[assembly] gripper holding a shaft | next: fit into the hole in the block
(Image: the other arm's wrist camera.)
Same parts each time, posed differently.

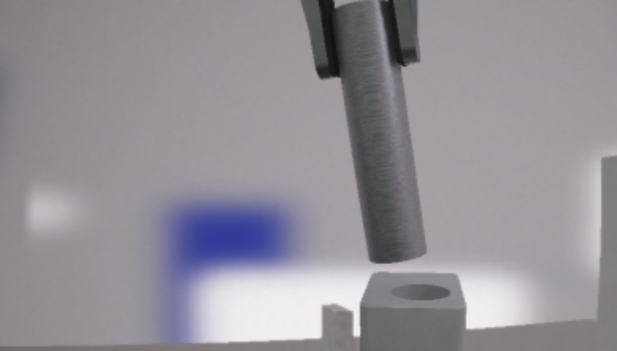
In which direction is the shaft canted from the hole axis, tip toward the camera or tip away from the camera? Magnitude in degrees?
away, 2 degrees

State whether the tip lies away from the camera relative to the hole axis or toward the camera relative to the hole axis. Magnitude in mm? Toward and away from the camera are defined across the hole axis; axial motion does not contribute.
away, 2.2 mm
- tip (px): [397, 255]
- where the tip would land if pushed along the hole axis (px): [397, 290]

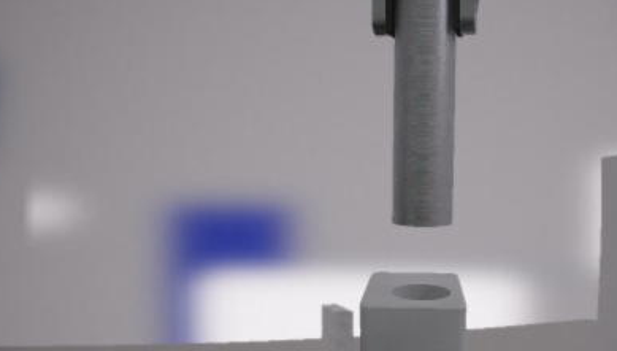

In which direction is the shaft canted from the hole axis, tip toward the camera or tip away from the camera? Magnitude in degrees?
0 degrees

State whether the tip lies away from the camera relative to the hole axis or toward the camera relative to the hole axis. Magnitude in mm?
0.0 mm
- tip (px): [422, 222]
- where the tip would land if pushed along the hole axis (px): [421, 291]
